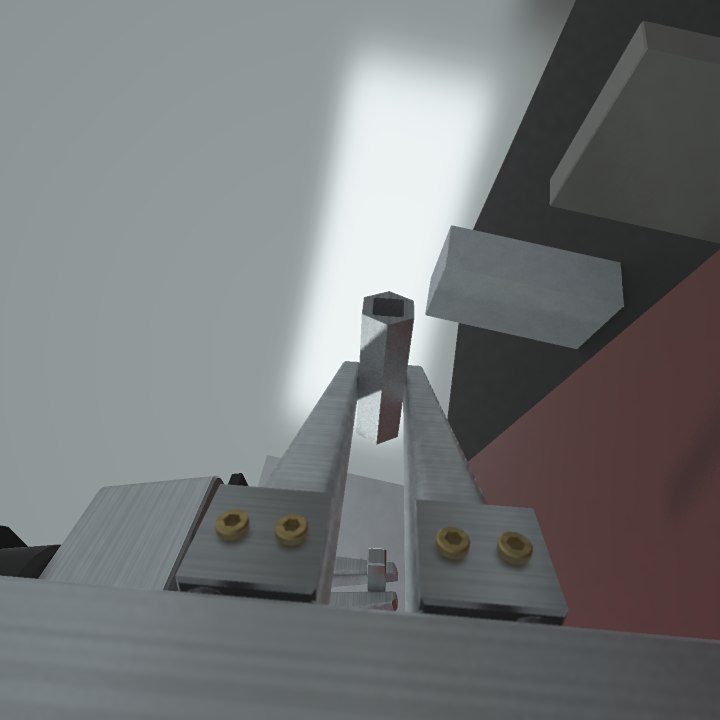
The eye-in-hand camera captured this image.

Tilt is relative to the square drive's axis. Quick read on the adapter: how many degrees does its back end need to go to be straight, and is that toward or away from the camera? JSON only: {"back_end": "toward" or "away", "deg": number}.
{"back_end": "away", "deg": 8}
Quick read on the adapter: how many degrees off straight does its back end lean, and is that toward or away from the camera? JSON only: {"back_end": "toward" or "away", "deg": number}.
{"back_end": "toward", "deg": 8}
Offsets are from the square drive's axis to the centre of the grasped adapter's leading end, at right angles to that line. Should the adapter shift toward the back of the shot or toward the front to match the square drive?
Toward the front
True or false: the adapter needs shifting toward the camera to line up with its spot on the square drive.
True
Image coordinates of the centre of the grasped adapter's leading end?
(377, 426)
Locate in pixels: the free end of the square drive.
(376, 555)
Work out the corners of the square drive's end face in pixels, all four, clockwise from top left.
(369, 548), (384, 549), (384, 563), (368, 562)
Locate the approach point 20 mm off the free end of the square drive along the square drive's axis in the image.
(376, 516)
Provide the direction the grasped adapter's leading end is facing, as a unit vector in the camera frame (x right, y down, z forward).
[-0.04, 0.75, 0.66]
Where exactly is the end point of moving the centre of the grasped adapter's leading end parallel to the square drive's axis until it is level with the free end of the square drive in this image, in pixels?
(378, 552)
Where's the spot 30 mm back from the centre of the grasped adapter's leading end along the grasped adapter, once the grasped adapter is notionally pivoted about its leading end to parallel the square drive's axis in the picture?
(376, 330)
